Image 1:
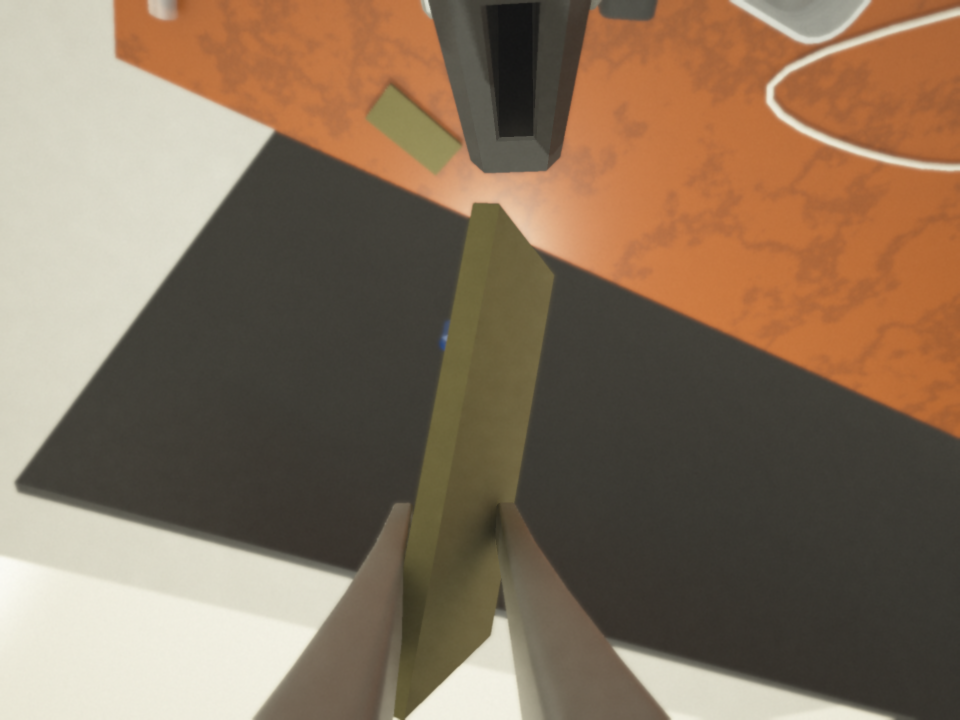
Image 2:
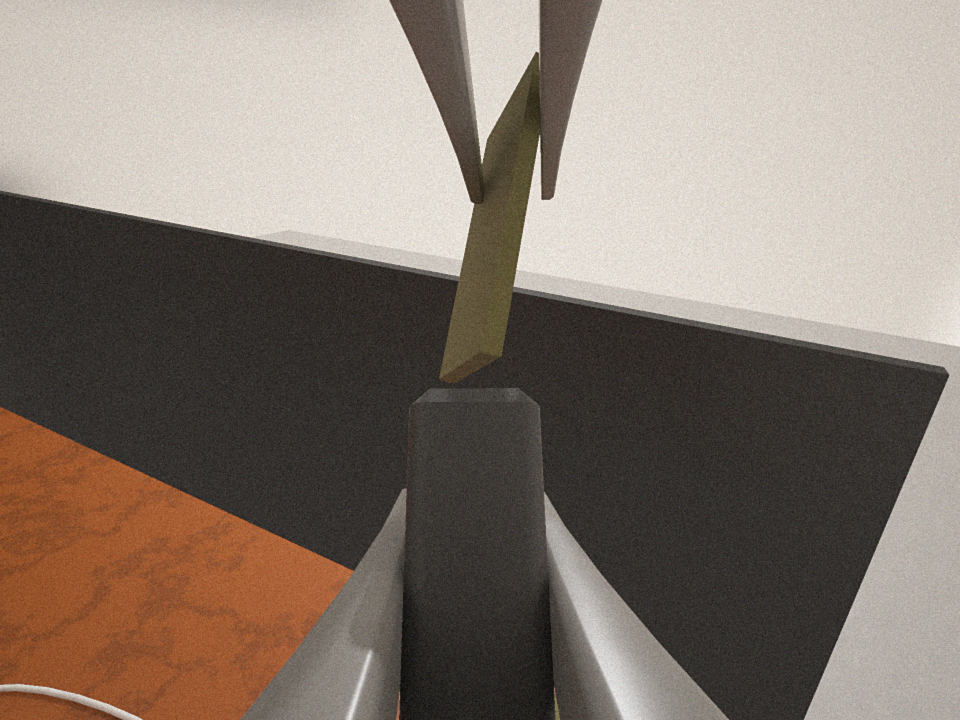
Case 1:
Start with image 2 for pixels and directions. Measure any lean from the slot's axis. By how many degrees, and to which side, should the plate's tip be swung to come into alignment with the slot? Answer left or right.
11 degrees, right

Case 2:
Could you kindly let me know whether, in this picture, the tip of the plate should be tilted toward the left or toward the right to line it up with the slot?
The tip should be tilted toward the right.

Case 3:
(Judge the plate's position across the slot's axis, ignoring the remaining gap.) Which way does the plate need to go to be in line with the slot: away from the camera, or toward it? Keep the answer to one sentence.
It needs to go toward the camera.

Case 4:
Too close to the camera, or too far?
Too far.

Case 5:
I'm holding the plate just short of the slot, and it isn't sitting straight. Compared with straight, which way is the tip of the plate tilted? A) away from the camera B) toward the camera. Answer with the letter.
A

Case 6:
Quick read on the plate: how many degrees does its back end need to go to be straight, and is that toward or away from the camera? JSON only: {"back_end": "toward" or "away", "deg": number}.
{"back_end": "away", "deg": 6}
